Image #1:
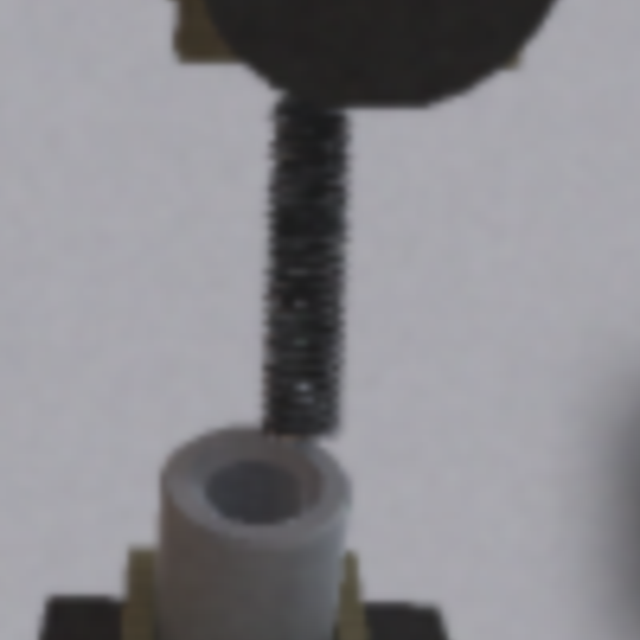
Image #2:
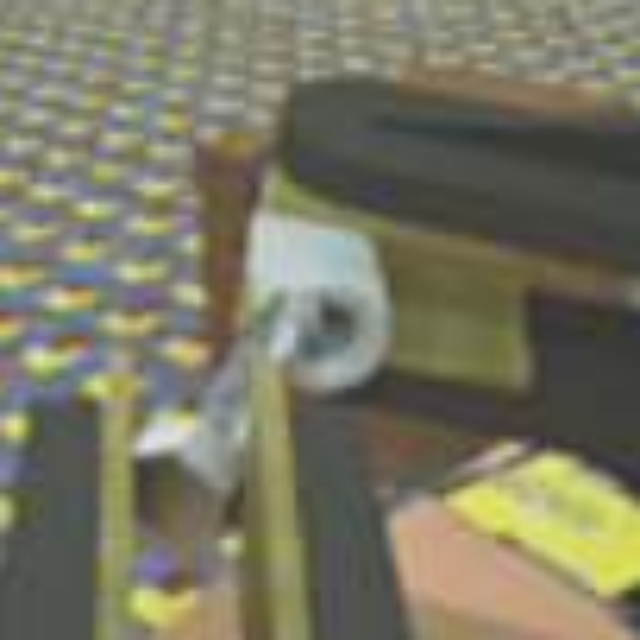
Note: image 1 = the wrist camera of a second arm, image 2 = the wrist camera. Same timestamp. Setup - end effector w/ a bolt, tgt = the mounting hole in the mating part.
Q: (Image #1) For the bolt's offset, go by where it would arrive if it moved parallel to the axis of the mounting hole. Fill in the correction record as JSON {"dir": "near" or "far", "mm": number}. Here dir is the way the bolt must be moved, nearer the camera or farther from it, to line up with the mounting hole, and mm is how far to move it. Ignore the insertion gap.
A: {"dir": "near", "mm": 3.6}
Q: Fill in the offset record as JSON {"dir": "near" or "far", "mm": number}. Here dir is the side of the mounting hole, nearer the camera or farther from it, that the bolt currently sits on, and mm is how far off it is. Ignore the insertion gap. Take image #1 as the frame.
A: {"dir": "far", "mm": 3.6}
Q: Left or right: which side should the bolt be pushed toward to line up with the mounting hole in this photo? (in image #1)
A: left
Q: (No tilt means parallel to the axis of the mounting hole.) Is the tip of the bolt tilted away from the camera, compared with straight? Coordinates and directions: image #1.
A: No
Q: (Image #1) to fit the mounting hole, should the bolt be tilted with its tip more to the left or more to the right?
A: left
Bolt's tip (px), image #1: (300, 432)
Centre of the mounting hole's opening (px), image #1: (256, 480)
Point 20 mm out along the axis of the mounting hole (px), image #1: (283, 168)
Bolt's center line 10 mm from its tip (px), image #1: (306, 263)
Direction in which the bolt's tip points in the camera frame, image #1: [-0.04, 0.96, 0.29]
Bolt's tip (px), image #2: (292, 313)
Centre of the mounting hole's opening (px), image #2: (325, 338)
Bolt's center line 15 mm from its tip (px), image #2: (232, 411)
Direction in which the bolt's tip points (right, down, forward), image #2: [0.29, -0.44, 0.85]
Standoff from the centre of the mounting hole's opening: 1.0 mm
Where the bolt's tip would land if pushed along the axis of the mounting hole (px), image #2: (291, 307)
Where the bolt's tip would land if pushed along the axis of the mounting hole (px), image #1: (299, 445)
